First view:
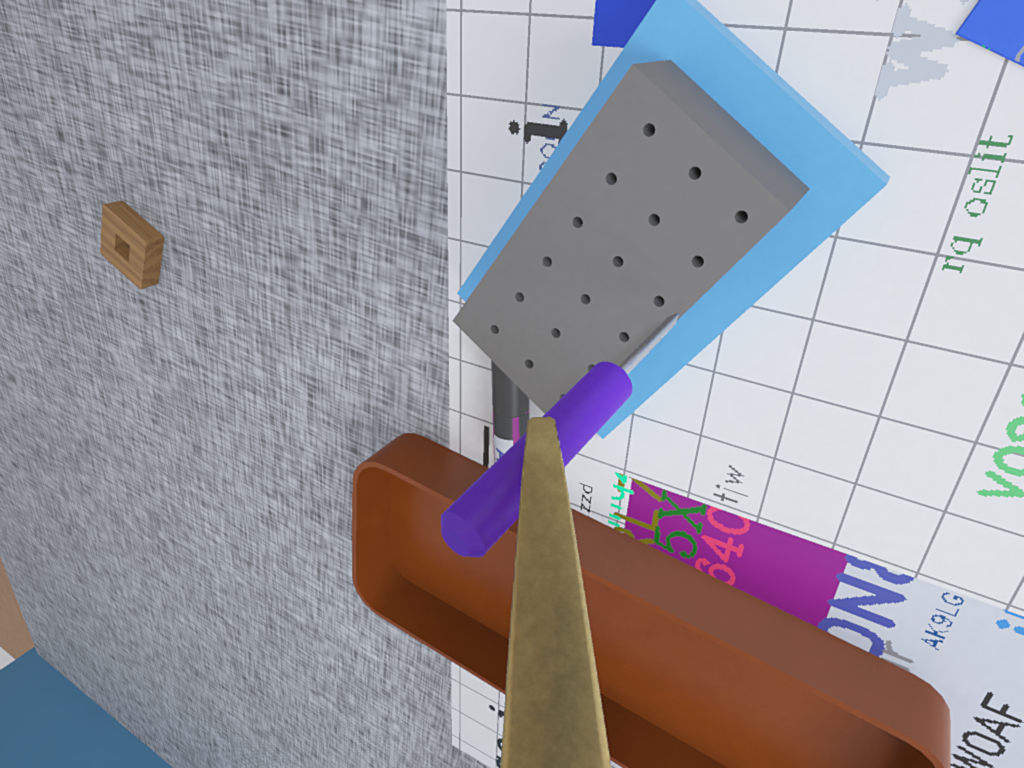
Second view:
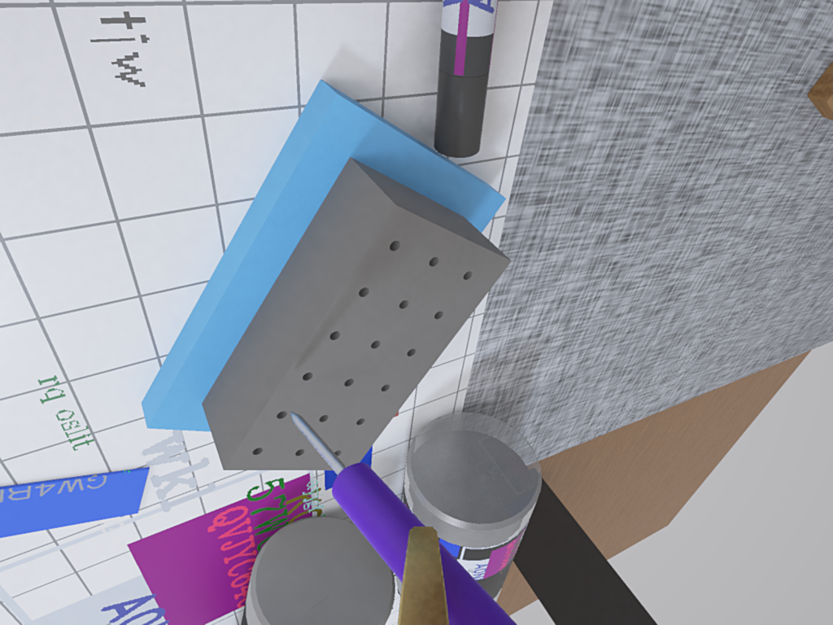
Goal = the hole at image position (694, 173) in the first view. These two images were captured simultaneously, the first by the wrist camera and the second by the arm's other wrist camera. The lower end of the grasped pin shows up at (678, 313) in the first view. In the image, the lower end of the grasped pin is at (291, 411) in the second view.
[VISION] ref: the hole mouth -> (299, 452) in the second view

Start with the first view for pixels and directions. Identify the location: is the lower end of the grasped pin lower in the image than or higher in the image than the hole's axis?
lower
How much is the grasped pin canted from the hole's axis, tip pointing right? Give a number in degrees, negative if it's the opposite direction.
8
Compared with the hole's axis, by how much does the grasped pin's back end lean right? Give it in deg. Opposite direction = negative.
-8
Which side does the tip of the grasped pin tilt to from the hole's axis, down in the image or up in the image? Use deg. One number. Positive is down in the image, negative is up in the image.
-12
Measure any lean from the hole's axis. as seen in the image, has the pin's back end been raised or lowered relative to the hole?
it's been lowered.
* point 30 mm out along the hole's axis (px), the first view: (650, 197)
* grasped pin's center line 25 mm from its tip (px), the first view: (626, 367)
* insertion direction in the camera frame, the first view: [0.49, -0.40, 0.77]
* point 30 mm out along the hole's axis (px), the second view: (336, 534)
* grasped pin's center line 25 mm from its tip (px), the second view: (338, 466)
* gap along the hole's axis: 8.7 mm
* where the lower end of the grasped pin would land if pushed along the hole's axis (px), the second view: (280, 389)
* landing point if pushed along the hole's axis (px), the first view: (689, 302)
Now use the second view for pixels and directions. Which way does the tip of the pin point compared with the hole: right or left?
Left
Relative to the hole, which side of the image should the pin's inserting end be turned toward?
Right
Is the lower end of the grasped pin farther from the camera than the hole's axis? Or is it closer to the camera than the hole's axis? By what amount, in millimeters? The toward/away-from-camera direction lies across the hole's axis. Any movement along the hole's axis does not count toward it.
31.7 mm closer
